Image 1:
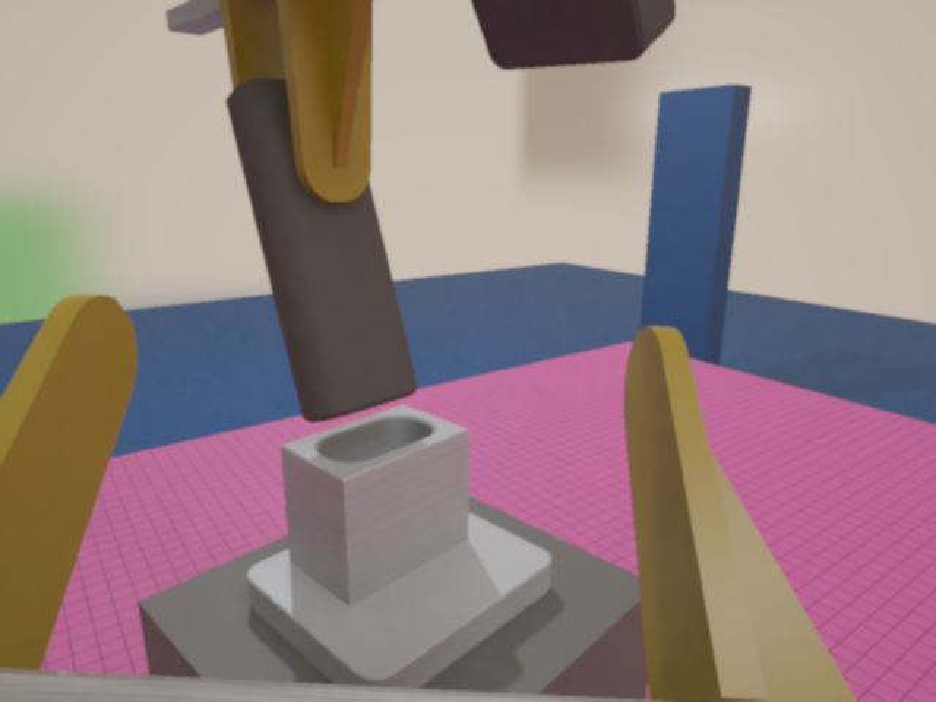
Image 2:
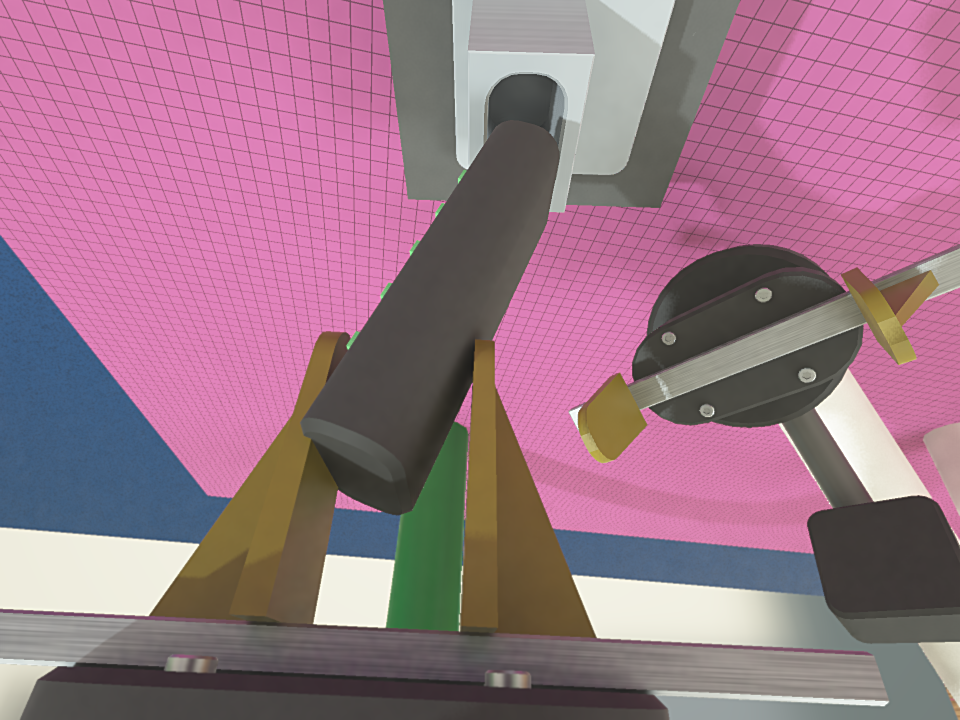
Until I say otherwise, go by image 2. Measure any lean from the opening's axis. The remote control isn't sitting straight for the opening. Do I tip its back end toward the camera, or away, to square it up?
Away

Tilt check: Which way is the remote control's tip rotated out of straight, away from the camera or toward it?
The tip is rotated 2° away from the camera.

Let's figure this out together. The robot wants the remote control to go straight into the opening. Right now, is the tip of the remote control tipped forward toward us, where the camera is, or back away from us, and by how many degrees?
Back away from us, 2 degrees.

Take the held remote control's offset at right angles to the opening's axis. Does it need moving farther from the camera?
No.

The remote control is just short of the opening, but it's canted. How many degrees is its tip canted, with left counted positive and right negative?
-19°

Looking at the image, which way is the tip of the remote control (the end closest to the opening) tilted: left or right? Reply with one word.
right
